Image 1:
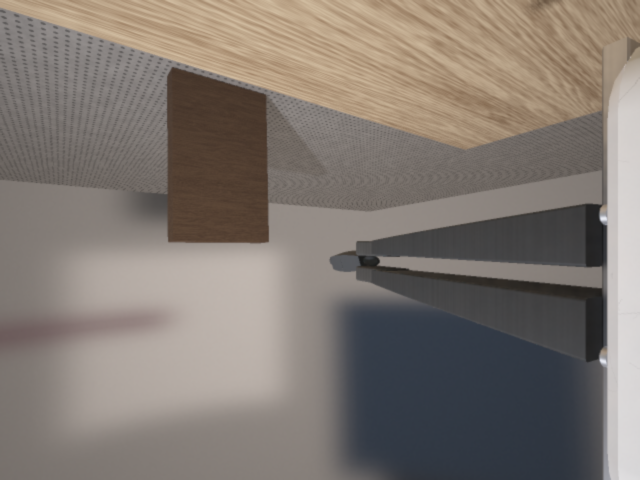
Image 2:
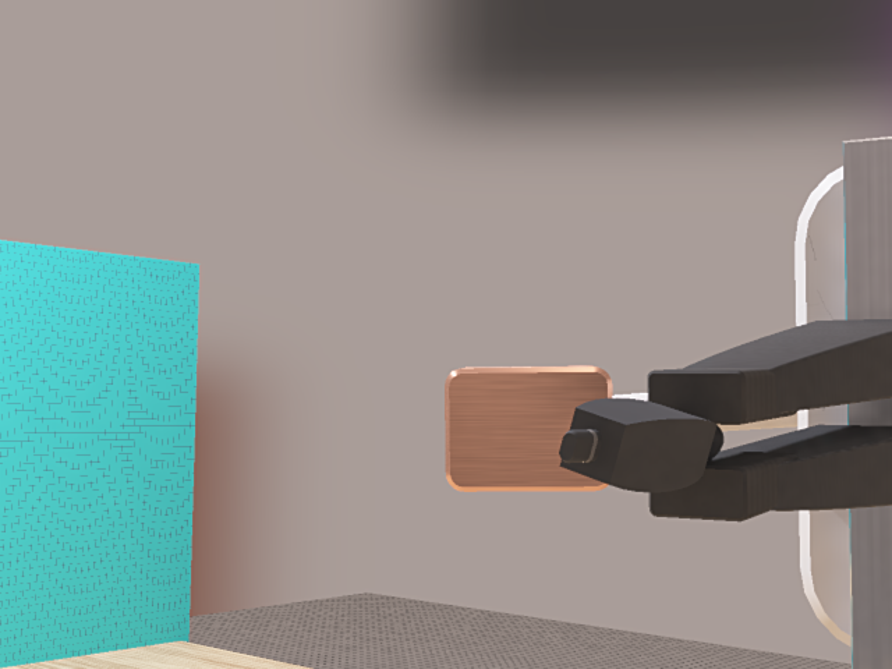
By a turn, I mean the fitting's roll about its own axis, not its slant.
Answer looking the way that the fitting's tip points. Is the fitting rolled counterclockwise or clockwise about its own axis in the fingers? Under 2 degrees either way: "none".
counterclockwise

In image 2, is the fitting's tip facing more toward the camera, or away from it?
toward

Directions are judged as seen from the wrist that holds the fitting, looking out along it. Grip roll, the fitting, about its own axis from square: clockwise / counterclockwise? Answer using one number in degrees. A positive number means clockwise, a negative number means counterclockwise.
-16

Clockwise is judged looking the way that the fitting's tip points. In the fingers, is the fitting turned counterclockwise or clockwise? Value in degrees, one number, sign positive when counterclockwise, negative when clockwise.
16

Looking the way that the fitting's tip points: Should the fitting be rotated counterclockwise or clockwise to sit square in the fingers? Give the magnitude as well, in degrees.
16 degrees clockwise
